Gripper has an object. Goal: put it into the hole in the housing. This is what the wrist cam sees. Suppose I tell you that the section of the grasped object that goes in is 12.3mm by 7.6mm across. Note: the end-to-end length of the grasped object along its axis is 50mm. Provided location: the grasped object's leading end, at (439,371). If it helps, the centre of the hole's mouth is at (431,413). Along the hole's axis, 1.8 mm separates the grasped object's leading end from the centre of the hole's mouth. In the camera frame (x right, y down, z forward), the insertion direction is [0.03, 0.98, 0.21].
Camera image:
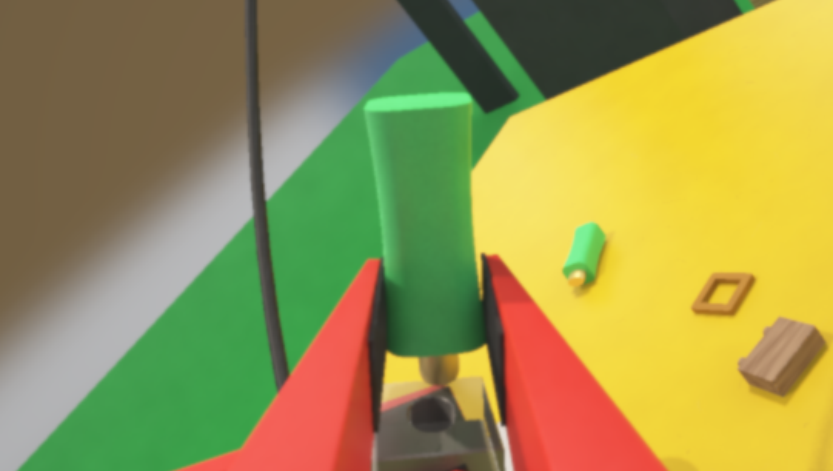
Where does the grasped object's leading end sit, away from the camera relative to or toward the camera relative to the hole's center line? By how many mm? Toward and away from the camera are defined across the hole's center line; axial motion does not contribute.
12 mm away
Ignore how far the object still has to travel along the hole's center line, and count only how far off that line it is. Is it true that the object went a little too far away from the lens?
Yes
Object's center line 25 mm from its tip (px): (429,242)
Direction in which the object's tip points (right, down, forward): [0.07, 0.97, 0.22]
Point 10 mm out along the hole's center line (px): (429,358)
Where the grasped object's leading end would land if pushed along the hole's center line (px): (440,380)
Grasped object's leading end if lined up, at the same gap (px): (431,403)
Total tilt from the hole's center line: 2.1°
